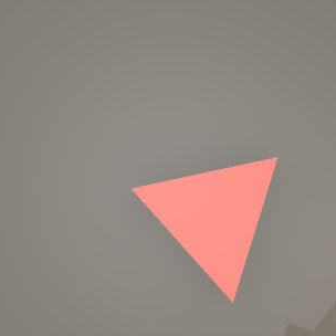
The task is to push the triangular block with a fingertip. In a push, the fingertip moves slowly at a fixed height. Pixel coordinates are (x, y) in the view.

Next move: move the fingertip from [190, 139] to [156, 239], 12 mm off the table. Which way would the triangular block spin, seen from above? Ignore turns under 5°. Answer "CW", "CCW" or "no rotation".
CCW
